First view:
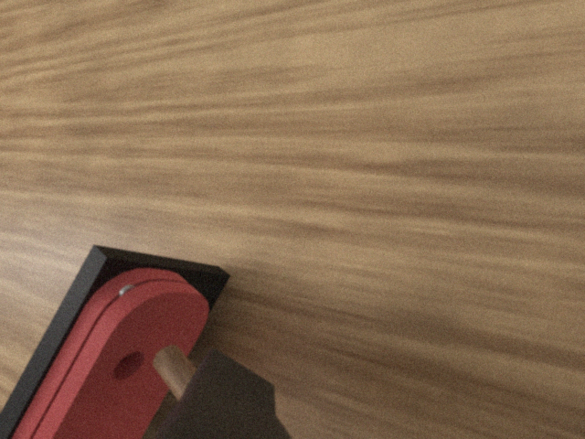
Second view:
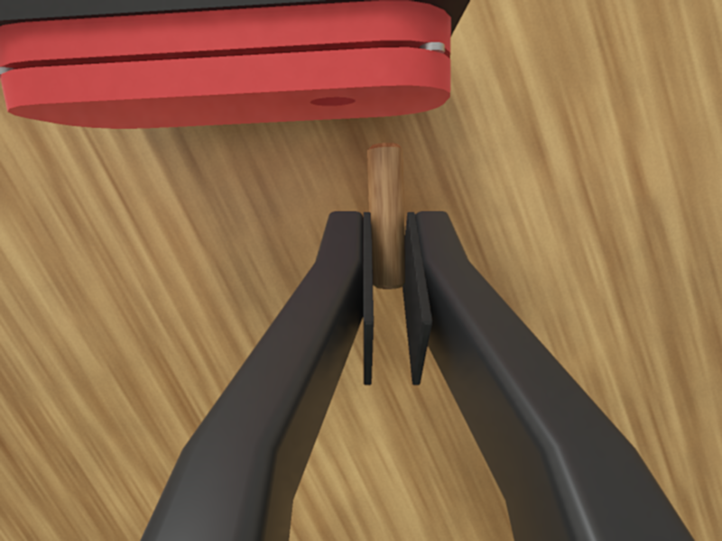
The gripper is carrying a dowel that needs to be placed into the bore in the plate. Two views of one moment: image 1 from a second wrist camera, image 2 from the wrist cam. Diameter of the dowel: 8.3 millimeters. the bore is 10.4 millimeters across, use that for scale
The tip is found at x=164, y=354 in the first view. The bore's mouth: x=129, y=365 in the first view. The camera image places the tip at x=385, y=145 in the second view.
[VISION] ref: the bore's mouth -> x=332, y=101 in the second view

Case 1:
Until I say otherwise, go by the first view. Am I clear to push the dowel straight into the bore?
No. Tilt the dowel's back end 3° to the right and 4° further from the camera, pivoting on its tip. Move the dowel 9.1 mm to the left and 7.3 mm further from the camera. Then slide it straight in.
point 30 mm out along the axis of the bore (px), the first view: x=186, y=435
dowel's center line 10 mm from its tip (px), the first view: x=181, y=376
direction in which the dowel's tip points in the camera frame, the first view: [-0.70, -0.42, 0.57]
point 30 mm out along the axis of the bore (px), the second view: x=339, y=231
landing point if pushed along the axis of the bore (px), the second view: x=383, y=98
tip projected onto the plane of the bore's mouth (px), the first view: x=145, y=334

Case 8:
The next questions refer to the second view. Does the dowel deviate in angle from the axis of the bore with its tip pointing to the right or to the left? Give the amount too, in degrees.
0°
